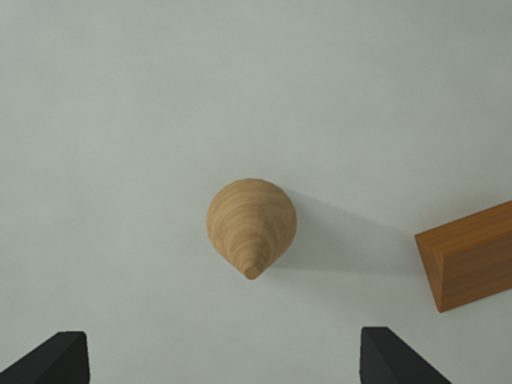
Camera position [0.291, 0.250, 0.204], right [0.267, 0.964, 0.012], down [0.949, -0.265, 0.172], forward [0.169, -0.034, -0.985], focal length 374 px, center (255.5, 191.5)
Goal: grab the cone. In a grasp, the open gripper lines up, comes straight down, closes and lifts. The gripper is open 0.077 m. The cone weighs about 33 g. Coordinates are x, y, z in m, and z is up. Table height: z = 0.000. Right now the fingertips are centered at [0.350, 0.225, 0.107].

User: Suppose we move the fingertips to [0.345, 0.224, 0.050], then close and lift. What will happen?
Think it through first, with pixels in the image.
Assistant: Open fingertips: [139, 266] and [318, 263]
Their height above the table: 0.050 m
Way in: clear.
The fingers overlap it by 0.022 m from their tips.
Width at the pads: 0.018 m
Once gripped, the pads press on it about 20° from head-on.
Weight: about 33 g
Center of mass: [251, 233], 0.003 m horizontally from the middle of where it's gripped
The pads can hold that.
Answer: It's held firmly, and lifts cleanly.
